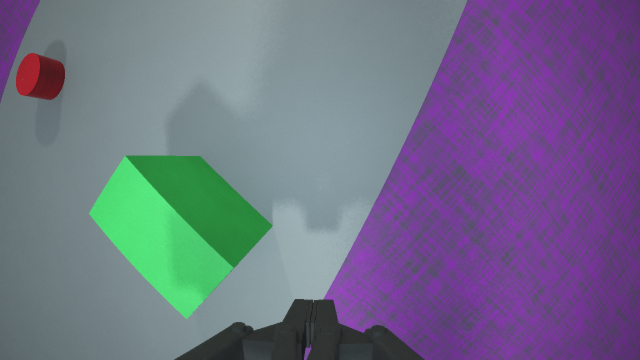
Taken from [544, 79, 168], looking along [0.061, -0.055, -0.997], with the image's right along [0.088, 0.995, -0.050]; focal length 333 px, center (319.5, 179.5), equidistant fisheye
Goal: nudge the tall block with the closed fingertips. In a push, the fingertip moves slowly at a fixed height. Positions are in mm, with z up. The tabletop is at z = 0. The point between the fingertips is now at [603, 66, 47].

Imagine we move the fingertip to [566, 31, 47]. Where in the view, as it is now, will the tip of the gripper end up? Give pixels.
[217, 227]

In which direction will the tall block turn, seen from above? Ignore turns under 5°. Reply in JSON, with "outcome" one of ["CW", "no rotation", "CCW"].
{"outcome": "CCW"}

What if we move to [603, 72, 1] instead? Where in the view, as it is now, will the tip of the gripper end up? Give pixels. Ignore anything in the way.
[331, 271]
